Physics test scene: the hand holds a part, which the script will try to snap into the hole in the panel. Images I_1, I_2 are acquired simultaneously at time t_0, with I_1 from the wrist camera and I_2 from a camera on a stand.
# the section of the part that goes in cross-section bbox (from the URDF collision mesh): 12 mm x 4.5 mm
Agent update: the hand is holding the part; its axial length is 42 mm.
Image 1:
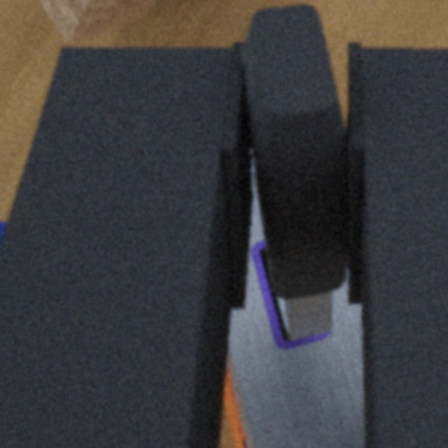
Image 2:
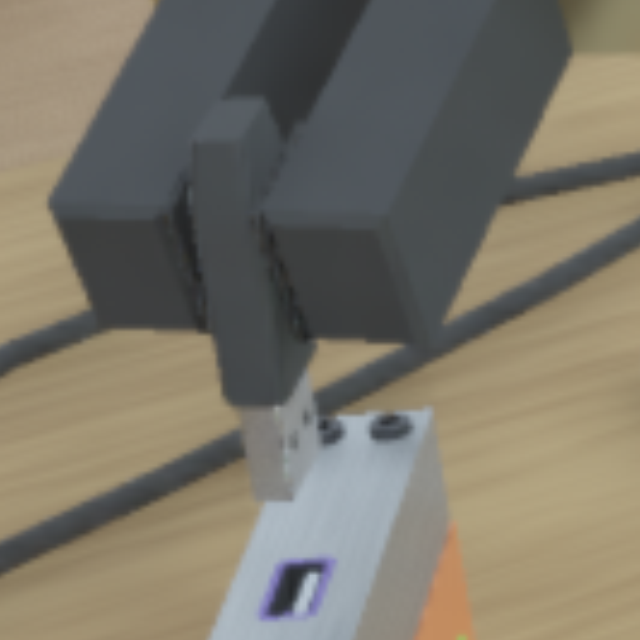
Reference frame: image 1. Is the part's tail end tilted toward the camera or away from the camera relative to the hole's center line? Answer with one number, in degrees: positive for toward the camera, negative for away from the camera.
-1.8
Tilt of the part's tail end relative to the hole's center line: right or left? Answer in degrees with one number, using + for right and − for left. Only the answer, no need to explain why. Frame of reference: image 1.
-1.8
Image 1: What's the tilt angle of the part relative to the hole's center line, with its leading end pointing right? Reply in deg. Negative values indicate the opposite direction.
+1.8
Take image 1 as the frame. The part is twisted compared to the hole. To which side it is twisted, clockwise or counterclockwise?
Clockwise
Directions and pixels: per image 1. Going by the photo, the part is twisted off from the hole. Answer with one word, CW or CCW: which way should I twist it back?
CCW
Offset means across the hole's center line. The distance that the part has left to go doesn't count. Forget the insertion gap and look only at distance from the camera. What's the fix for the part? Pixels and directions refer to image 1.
Move it away from the camera.
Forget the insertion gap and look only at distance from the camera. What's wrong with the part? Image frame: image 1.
Too close to the camera.
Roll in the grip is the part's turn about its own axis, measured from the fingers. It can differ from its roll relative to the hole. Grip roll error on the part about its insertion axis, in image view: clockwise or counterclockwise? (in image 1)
counterclockwise
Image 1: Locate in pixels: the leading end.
x=302, y=286
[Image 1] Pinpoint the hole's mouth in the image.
x=290, y=289
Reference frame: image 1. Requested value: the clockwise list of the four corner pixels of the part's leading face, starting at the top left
x=273, y=241, x=314, y=234, x=332, y=332, x=290, y=341
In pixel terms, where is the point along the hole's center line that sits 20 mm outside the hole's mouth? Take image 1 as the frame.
x=292, y=212
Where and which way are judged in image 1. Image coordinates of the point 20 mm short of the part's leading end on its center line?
x=298, y=195
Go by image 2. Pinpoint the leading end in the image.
x=287, y=476
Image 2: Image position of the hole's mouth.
x=296, y=588
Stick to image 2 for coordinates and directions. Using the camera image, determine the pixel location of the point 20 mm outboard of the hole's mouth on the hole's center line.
x=266, y=423
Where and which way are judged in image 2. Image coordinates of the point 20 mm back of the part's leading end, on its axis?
x=260, y=311
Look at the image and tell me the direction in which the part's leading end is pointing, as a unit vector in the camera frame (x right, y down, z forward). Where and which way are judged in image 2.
[0.22, 0.85, 0.48]
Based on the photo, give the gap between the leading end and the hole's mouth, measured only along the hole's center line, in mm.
11.3
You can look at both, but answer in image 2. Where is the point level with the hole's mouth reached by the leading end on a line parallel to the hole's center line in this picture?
x=304, y=568
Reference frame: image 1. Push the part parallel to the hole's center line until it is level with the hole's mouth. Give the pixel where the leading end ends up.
x=300, y=325
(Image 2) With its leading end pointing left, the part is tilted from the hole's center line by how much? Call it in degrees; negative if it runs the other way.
+0.7
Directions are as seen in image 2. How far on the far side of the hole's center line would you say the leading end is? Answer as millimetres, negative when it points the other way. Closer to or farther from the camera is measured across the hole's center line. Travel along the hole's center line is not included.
+4.6
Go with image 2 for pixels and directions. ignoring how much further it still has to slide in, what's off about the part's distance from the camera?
it's too far
